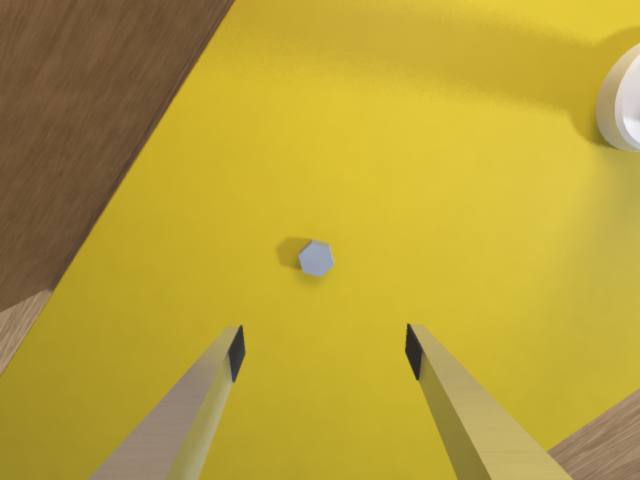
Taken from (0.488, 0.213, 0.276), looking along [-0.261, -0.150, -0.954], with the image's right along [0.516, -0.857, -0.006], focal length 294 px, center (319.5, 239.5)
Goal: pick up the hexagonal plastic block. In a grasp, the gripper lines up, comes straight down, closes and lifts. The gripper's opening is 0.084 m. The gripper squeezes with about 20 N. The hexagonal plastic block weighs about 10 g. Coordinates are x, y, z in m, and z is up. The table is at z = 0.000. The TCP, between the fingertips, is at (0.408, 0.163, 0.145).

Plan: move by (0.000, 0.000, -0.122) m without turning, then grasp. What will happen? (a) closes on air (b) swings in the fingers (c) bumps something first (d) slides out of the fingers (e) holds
a

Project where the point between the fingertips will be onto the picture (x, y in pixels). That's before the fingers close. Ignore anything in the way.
(324, 255)

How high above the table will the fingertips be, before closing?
0.023 m

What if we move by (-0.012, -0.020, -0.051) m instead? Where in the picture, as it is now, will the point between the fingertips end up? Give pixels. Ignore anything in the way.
(339, 318)

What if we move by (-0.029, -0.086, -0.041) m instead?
(404, 385)
